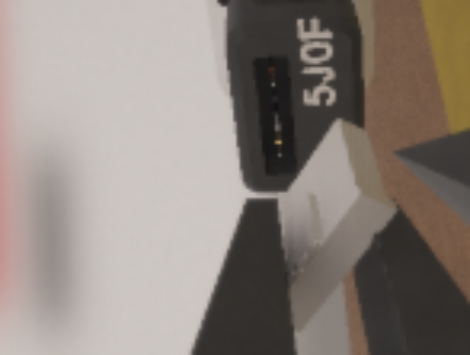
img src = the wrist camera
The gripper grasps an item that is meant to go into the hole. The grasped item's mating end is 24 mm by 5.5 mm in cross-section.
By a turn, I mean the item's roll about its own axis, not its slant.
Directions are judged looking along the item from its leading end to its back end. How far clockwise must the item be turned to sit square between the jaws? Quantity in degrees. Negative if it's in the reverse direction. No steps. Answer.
26

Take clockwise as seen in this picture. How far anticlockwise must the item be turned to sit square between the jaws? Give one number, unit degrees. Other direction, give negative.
26

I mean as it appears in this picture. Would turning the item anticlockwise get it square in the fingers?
yes
